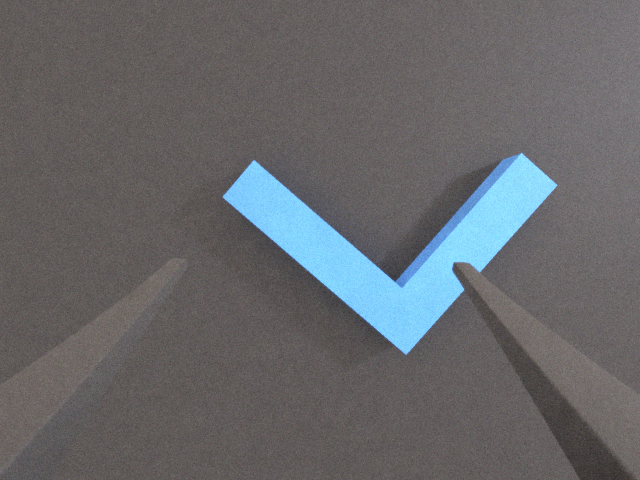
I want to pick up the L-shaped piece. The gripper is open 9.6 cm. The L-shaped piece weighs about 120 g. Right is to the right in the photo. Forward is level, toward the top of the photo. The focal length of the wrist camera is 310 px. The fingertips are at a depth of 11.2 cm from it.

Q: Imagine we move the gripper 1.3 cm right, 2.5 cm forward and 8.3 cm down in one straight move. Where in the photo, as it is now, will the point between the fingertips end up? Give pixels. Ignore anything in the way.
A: [341, 208]

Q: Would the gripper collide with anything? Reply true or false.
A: true
